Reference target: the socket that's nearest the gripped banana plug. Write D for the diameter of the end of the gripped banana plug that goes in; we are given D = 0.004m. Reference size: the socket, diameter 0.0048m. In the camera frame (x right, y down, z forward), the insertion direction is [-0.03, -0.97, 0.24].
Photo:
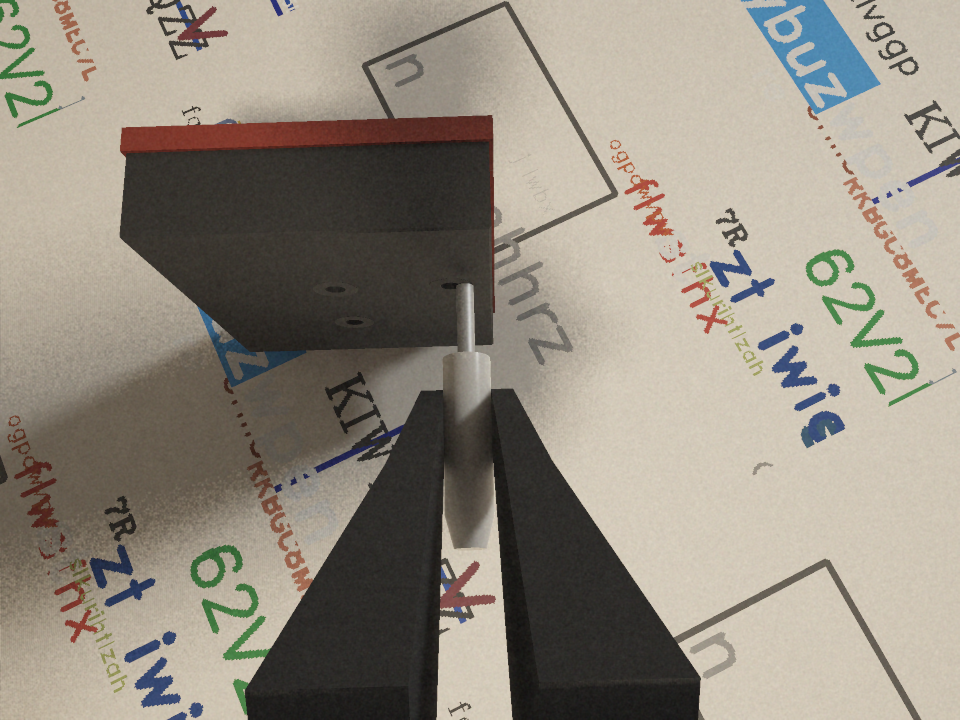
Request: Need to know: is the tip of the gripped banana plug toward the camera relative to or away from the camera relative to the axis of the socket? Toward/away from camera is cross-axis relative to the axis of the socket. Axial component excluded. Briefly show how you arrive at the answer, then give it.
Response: Leading end at (464, 284), socket at (450, 285)
Gap along the axis ≈ 2.0 mm
Pushed straight in, it lands at (464, 275)
Its miss has a component of 9.7 px toward the camera
Scale that way ≈ 1.42 px/mm
Offset = 9.7 / 1.42 = 6.8 mm
So: toward
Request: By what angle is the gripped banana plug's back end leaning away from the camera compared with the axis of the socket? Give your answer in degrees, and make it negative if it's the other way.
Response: -3
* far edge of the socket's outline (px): (450, 289)
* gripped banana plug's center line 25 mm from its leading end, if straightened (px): (467, 390)
